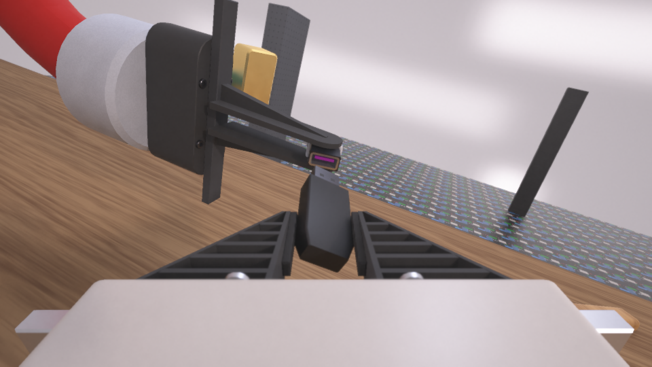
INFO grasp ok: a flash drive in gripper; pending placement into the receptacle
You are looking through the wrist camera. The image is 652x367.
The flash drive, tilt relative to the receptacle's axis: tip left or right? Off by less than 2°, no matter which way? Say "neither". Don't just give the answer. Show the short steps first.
Tip at [324, 174]
30 mm back along its center line: [324, 218]
If it were straight, that would be at [325, 208]
The difference has a component of 0.7 px left
At about 2.74 px/mm, that's 0.7 / 2.74 = 0.3 mm
Its rear end leans asin(0.3 / 30) = 1° that way, so its tip points right
Answer: neither

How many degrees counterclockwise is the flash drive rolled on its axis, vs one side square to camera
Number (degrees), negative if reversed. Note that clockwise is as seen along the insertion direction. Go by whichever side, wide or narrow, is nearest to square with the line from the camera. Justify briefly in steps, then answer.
Across its tip, its midline runs from [312, 168] to [336, 179]
Square to the camera, that would run from [311, 174] to [338, 174]
So it's rolled about 28° clockwise
Answer: -28

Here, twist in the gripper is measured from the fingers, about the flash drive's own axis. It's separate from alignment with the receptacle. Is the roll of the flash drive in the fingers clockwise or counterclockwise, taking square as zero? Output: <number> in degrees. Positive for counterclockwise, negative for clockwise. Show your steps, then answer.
Across its tip, its midline runs from [312, 168] to [336, 179]
Square in the fingers, that would run from [311, 174] to [338, 174]
So it's rolled about 28° clockwise
Answer: -28

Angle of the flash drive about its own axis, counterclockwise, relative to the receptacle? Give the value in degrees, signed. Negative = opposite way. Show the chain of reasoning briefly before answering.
Across its tip, its midline runs from [312, 168] to [336, 179]
Matched to the receptacle, that would run from [311, 171] to [337, 176]
So it's rolled about 15° clockwise
Answer: -15

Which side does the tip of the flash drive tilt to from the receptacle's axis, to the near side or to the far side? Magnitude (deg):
Near side, 8°

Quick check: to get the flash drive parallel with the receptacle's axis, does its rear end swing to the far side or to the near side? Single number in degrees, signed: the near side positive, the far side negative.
8

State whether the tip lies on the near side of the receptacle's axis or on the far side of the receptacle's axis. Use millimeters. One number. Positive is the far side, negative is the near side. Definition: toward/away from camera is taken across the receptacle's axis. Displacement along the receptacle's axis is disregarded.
0.0
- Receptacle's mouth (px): [324, 161]
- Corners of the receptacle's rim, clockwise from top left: [312, 153], [337, 159], [335, 168], [310, 163]
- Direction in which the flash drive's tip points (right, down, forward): [0.01, -0.58, 0.82]
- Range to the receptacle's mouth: 15.4 cm
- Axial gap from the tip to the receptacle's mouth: 15.0 mm
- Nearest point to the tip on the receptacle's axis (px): [324, 174]
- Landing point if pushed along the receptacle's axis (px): [324, 161]
